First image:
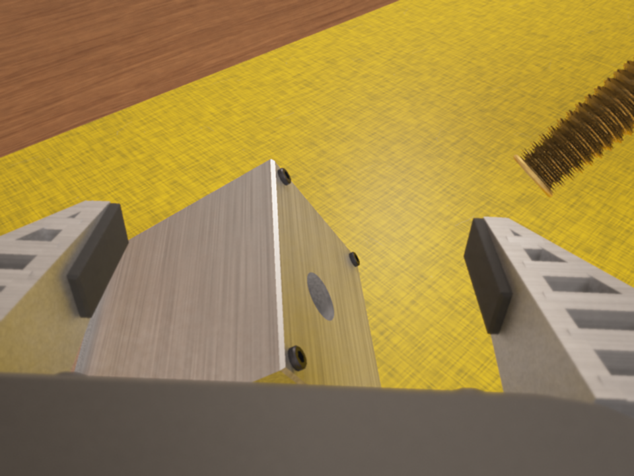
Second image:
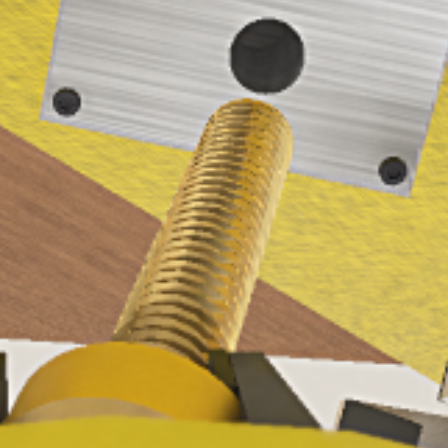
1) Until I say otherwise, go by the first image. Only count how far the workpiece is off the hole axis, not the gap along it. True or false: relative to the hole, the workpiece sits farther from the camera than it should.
True
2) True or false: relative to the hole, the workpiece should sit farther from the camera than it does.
False
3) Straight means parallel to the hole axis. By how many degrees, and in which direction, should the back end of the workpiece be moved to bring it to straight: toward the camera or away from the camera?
4°, away from the camera
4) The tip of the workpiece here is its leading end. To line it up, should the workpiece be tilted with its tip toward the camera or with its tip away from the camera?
Tilt it 4° with its tip toward the camera.
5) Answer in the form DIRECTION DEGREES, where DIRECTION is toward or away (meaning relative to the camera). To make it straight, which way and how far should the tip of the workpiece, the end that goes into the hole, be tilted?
toward 4
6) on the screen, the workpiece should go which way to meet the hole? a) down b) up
a
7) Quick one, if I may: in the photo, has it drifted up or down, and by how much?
Up, 5.6 mm
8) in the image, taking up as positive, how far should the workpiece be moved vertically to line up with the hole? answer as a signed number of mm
-5.6 mm
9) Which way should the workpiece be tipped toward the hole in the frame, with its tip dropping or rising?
rising
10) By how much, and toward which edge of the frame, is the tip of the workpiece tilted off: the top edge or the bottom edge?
14° toward the bottom edge
